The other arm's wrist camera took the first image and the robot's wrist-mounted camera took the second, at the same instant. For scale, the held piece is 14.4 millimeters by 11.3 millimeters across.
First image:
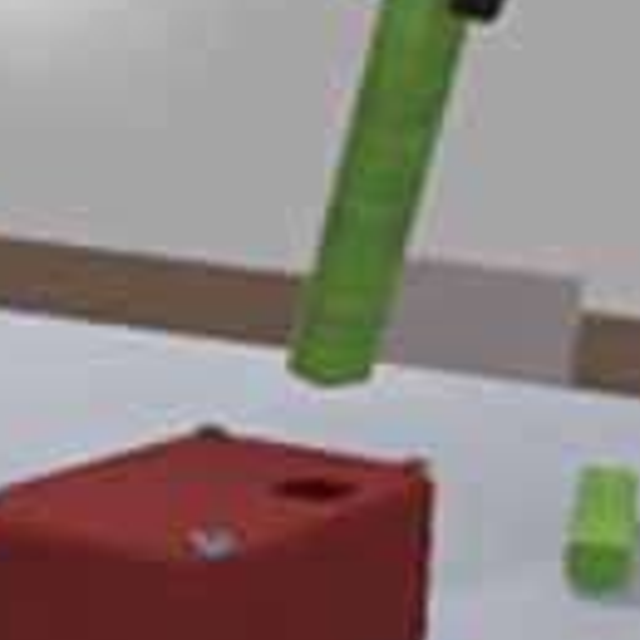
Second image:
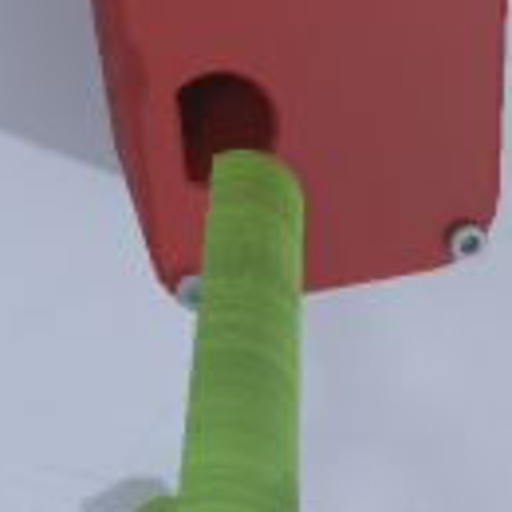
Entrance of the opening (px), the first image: (320, 488)
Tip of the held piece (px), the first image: (328, 376)
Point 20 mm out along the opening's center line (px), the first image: (325, 369)
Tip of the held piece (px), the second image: (244, 203)
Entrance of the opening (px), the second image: (218, 132)
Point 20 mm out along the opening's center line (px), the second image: (249, 204)
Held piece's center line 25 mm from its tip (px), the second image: (237, 315)
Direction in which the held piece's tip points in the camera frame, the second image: [0.01, -0.70, 0.71]
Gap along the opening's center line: 18.8 mm
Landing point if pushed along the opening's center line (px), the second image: (215, 136)
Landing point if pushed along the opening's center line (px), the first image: (324, 488)
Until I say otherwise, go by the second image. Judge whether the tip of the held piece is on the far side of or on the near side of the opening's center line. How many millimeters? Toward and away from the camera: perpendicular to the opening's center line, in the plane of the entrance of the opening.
0.3 mm to the far side
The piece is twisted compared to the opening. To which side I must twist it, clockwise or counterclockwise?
Counterclockwise
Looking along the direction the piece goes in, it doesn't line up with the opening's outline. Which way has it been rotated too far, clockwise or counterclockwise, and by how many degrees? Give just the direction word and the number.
clockwise 8
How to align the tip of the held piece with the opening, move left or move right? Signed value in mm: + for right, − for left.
+0.5
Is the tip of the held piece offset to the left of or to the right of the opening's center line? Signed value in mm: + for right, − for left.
-0.5
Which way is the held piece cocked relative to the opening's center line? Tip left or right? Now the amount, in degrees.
13 degrees right
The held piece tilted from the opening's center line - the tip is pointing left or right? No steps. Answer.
Right
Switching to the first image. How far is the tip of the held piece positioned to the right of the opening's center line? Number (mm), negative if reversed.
+0.5
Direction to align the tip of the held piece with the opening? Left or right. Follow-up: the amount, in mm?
0.5 mm left
